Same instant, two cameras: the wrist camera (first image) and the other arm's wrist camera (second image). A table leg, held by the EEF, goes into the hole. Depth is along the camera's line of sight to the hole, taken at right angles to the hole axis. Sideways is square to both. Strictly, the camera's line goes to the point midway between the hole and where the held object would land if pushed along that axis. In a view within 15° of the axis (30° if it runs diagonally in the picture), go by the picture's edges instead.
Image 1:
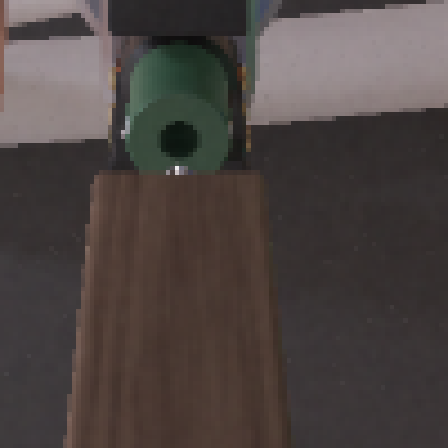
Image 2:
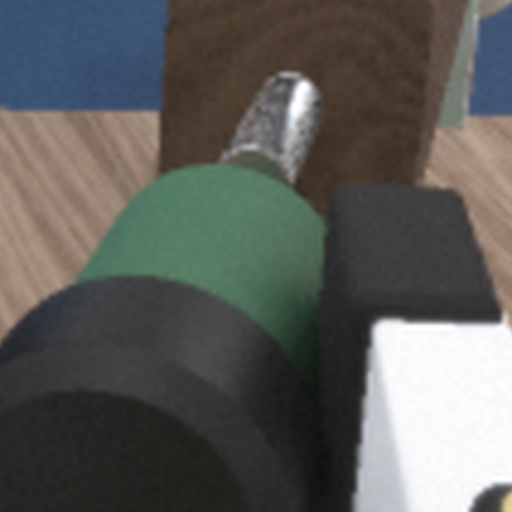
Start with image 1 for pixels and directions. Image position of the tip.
(179, 182)
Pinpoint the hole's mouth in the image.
(179, 140)
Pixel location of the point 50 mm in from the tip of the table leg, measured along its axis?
(179, 386)
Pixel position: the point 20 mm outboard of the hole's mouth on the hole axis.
(178, 202)
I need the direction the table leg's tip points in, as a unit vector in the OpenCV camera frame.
[0.00, -0.42, 0.91]
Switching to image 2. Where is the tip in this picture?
(250, 183)
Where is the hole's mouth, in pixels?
(224, 276)
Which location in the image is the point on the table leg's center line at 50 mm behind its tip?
(341, 3)
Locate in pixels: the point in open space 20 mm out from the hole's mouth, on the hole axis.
(276, 168)
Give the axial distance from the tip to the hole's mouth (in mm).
17 mm
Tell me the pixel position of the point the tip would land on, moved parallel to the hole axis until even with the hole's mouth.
(204, 274)
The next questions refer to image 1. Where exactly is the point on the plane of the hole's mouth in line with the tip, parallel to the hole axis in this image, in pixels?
(179, 132)
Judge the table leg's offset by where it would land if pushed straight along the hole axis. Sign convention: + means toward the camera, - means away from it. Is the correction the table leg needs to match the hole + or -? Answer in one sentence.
The correction is -.
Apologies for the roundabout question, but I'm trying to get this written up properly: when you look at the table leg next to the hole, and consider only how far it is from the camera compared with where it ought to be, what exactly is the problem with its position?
It's too close to the camera
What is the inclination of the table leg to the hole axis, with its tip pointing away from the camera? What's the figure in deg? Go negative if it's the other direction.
0
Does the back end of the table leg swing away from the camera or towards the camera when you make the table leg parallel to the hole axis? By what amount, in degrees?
0°
